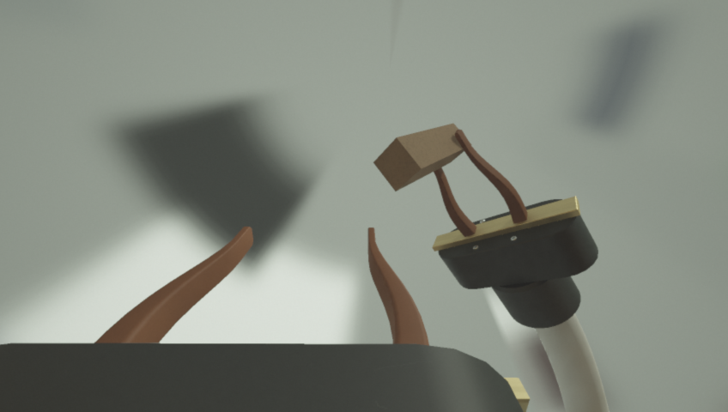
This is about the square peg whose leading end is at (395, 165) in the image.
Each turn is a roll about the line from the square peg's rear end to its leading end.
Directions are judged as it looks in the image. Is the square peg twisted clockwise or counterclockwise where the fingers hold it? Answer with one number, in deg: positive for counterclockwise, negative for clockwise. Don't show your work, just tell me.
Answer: +14.2

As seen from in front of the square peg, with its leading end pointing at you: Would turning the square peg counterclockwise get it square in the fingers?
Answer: no
